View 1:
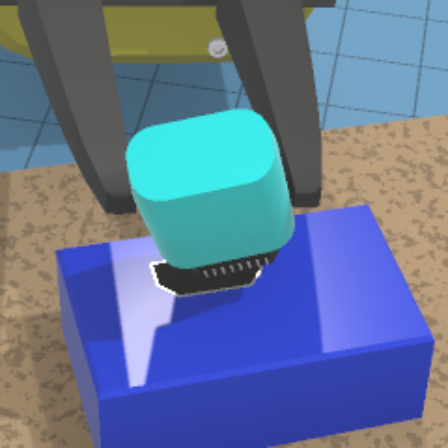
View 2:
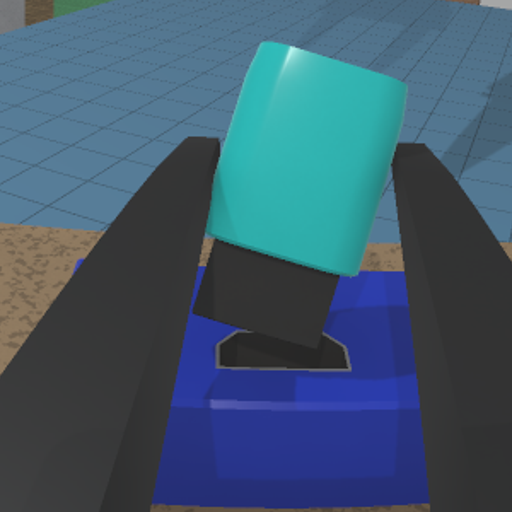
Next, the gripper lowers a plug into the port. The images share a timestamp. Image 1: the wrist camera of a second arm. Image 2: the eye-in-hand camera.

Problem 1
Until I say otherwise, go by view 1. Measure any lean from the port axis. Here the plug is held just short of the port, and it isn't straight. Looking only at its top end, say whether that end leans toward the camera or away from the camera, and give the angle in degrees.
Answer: Toward the camera, 27°
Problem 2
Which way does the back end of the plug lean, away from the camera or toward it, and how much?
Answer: Toward the camera, 27 degrees.
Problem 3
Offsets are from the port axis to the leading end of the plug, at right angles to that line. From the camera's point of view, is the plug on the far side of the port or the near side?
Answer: The far side
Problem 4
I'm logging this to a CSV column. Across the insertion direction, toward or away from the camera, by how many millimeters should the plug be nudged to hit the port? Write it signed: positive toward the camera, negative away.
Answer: 2.0
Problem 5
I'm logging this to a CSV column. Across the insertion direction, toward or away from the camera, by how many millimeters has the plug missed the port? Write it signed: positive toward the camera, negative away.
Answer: -2.0
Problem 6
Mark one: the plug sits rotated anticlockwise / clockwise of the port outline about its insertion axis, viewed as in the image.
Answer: clockwise
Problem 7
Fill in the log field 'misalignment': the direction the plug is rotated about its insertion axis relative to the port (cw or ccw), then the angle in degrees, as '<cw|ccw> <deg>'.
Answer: cw 6
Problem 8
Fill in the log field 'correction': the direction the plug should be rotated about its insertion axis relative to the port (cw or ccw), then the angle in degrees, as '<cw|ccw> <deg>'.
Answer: ccw 6
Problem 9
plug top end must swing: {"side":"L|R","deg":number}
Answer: {"side":"R","deg":8}
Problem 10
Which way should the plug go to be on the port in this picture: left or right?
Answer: left
